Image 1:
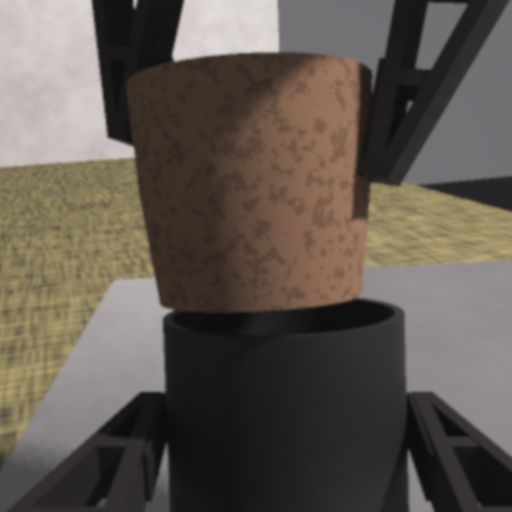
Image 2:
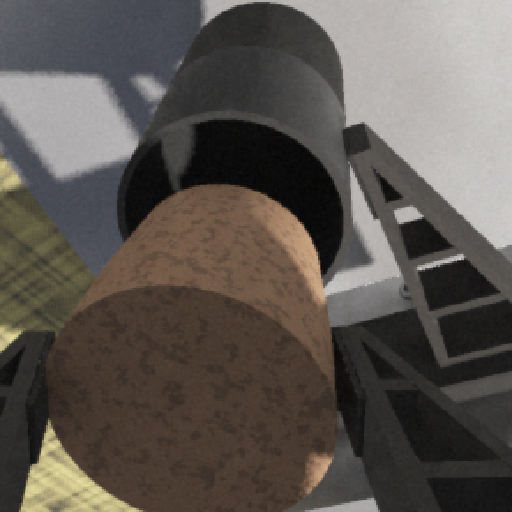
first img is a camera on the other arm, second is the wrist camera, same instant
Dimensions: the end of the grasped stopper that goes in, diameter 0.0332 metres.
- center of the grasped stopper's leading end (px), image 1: (261, 297)
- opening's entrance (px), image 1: (283, 312)
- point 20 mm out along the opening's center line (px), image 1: (279, 182)
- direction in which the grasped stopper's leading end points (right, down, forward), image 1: [0.05, 1.00, 0.01]
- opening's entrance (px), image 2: (231, 220)
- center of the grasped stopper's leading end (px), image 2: (224, 268)
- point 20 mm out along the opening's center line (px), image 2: (215, 298)
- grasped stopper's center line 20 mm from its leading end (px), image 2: (201, 352)
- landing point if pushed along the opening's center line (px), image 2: (227, 256)
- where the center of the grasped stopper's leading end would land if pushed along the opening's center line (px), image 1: (261, 320)
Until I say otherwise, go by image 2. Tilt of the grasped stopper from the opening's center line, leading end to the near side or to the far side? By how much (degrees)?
1° to the far side
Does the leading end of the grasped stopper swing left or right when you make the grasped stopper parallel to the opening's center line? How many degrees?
2° left
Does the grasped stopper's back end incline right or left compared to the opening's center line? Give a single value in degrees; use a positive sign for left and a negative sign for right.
+2
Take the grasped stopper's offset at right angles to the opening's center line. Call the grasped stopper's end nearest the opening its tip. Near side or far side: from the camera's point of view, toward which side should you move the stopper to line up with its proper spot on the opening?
Near side
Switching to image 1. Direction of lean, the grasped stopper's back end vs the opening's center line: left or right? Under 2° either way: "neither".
neither
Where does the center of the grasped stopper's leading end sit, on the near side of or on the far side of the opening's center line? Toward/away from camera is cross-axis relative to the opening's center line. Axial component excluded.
near side
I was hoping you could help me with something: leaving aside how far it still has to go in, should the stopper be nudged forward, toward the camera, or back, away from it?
back
